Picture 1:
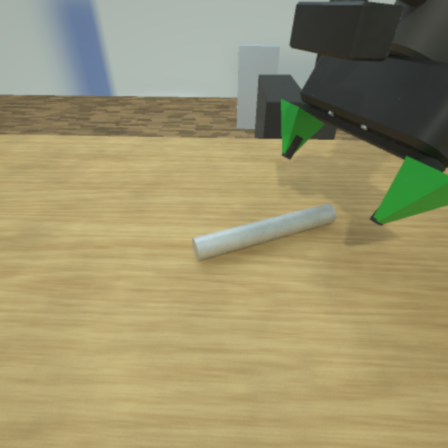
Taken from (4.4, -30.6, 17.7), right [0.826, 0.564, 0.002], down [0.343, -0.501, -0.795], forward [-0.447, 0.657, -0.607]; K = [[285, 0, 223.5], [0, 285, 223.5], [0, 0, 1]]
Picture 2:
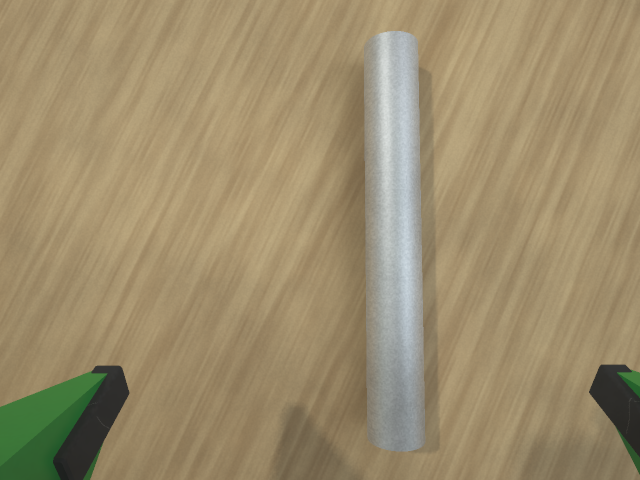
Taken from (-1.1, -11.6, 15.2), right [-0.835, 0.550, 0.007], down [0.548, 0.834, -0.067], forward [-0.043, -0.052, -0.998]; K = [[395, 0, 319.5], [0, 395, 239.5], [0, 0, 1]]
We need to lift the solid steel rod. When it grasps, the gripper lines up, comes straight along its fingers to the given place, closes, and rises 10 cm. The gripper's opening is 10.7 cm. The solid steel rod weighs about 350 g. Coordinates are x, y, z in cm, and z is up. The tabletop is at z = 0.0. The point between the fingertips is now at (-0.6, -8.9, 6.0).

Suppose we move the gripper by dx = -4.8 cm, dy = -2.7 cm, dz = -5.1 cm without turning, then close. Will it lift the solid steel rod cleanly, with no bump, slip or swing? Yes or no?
Yes

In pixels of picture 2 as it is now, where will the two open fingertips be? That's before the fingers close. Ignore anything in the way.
(265, 203) and (556, 203)

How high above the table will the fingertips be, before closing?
0.9 cm
